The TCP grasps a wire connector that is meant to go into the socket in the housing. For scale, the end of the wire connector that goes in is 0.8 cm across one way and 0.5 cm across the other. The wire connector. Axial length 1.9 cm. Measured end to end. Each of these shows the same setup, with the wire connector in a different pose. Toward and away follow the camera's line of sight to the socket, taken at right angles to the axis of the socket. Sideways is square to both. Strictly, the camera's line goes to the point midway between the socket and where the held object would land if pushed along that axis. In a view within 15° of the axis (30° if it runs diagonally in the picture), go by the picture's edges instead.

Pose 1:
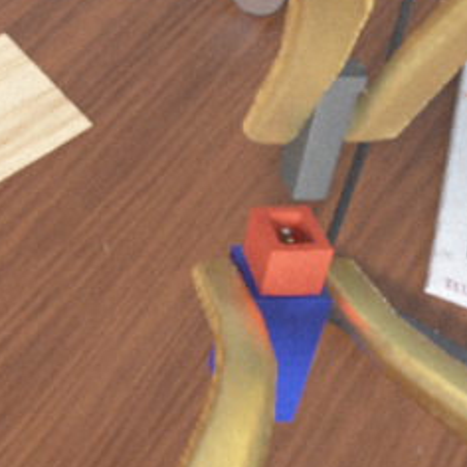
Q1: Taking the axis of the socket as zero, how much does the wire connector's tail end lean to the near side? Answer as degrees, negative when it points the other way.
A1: 0
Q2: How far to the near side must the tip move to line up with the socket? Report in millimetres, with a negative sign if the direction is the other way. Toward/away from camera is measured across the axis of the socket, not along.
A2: 0.0
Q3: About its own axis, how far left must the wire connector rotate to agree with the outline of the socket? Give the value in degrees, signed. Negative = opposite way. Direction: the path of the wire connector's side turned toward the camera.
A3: 0
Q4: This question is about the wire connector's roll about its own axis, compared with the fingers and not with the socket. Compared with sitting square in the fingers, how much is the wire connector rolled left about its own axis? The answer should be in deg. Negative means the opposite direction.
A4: 0
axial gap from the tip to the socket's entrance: 7.6 mm

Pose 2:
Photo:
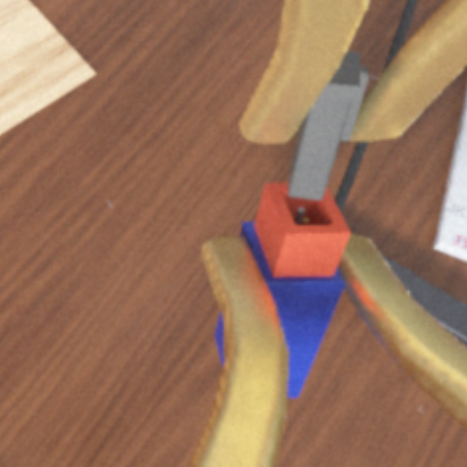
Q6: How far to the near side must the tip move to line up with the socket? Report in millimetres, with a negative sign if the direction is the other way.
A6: 2.4
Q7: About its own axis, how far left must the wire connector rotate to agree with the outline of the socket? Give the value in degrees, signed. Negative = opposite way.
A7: -18
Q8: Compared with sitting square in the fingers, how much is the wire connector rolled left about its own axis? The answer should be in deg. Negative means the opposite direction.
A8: 18
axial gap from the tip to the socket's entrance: 2.4 mm

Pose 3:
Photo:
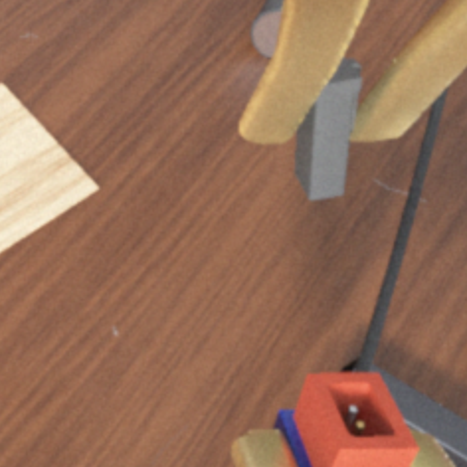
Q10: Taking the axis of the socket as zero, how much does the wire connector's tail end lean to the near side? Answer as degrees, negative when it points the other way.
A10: 7
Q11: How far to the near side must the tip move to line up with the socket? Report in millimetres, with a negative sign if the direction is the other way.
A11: 30.8
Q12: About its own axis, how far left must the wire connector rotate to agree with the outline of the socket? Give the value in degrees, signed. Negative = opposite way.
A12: 0
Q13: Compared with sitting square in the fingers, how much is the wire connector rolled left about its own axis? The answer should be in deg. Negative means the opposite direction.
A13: 0
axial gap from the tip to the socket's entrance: 12.0 mm

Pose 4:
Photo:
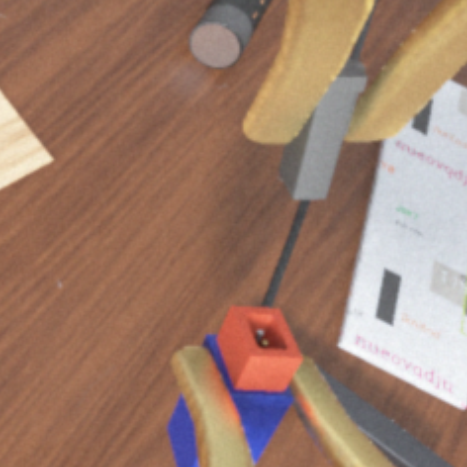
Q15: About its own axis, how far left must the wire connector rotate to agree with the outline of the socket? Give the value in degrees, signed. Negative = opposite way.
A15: -3
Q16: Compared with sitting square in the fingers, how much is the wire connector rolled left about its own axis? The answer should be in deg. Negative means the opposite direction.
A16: 0
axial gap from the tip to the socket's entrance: 28.3 mm

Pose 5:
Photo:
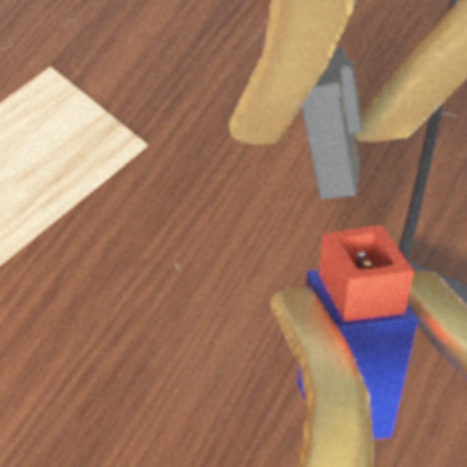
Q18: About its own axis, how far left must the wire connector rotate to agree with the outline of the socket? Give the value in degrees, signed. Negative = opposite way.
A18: -23
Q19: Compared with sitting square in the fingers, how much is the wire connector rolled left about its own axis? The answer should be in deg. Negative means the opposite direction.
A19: 23
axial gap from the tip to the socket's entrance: 12.5 mm

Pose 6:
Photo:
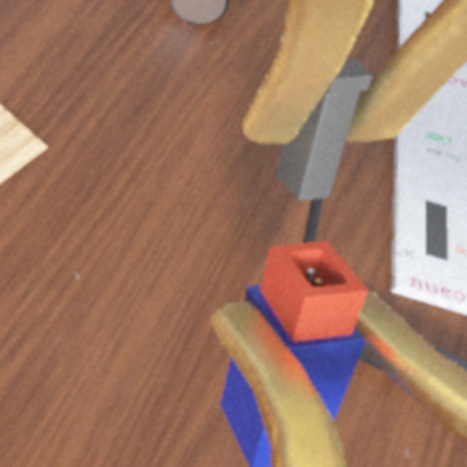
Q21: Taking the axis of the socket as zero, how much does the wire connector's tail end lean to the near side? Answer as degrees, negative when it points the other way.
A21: 0
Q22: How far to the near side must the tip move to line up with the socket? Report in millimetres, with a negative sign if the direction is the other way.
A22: 7.7
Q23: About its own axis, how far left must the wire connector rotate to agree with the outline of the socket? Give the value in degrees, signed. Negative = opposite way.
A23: 2
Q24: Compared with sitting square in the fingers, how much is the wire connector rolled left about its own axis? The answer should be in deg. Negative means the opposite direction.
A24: -10
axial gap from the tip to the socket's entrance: 8.5 mm

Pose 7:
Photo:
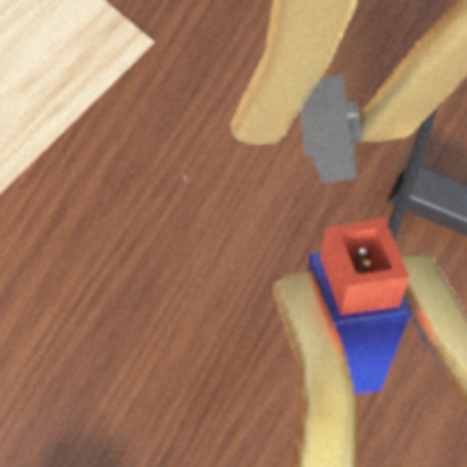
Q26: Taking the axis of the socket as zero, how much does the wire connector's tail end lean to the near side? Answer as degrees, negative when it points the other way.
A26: 28
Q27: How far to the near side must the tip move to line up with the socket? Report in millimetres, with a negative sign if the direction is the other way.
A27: 5.5
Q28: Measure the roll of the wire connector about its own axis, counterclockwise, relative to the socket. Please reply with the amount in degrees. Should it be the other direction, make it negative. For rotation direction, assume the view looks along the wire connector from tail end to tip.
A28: -10
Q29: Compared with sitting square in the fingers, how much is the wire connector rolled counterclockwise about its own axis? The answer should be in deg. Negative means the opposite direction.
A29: 0
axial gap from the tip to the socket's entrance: 15.1 mm

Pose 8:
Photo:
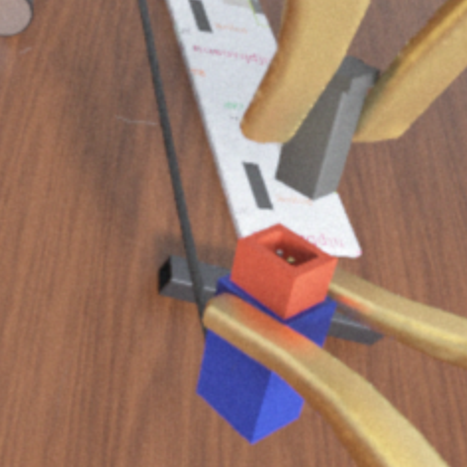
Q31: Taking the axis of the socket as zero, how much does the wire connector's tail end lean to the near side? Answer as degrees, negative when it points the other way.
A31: 0
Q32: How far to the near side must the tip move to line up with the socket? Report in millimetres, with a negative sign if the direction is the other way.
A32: -0.2
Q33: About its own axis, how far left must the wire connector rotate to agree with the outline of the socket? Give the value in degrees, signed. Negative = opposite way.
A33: 0
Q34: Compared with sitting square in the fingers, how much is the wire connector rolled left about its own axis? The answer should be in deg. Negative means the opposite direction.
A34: -30
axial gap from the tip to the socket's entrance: 11.7 mm
